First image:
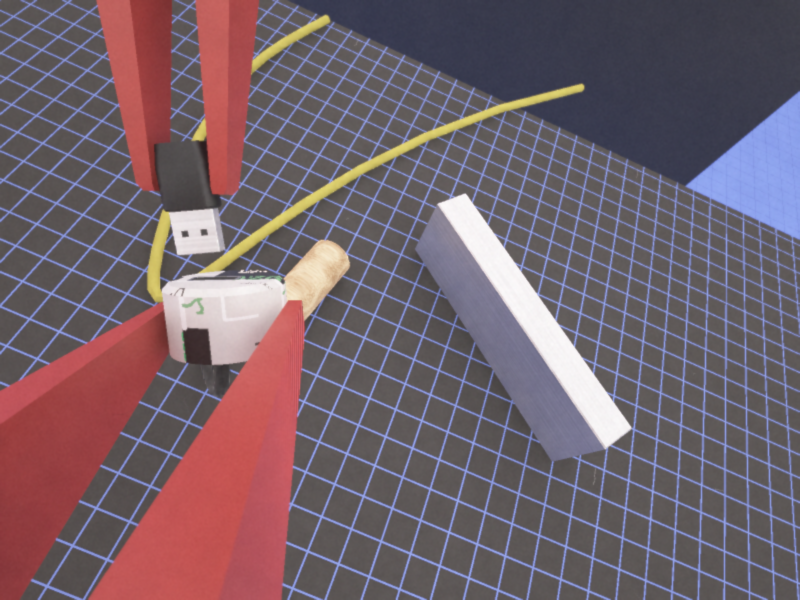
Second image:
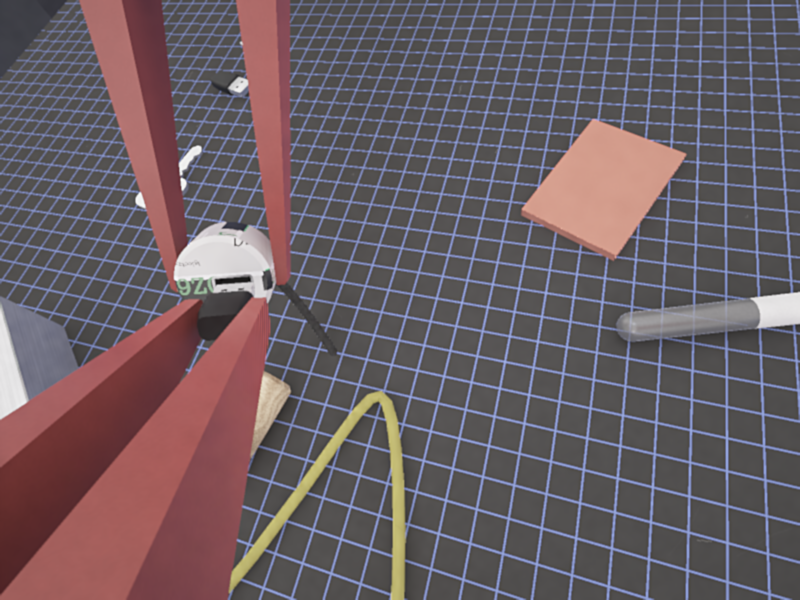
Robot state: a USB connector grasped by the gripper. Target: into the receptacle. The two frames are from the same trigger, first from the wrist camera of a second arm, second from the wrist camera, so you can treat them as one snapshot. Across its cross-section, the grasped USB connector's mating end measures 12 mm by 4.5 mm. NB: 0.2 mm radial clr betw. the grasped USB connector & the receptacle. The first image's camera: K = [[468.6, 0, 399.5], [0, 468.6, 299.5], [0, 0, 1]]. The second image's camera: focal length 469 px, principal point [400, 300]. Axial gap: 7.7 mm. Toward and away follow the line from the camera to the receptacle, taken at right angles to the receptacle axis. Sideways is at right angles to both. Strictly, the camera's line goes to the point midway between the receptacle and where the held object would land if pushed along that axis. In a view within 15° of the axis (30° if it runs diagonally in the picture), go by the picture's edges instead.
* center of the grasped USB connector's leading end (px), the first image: [201, 252]
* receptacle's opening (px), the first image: [214, 278]
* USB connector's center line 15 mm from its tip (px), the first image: [191, 198]
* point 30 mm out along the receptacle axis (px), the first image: [203, 170]
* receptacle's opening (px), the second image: [233, 283]
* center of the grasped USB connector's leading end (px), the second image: [236, 289]
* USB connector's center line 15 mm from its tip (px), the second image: [229, 307]
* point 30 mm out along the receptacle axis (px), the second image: [211, 322]
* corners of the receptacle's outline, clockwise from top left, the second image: [213, 278], [250, 276], [252, 288], [216, 291]
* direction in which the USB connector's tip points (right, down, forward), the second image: [-0.18, -0.38, 0.91]
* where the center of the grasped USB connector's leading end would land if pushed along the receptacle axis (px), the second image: [240, 281]
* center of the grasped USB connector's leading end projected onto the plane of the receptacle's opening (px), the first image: [204, 279]
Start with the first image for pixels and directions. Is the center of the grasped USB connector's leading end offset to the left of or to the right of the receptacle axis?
left
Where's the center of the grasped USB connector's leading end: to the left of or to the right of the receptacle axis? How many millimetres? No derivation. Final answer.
left, 2.7 mm
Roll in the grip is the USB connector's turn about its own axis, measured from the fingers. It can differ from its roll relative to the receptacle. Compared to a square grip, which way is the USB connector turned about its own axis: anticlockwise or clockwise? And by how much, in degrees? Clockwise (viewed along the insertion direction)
anticlockwise, 0.2°
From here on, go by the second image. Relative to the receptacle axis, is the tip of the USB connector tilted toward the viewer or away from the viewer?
away
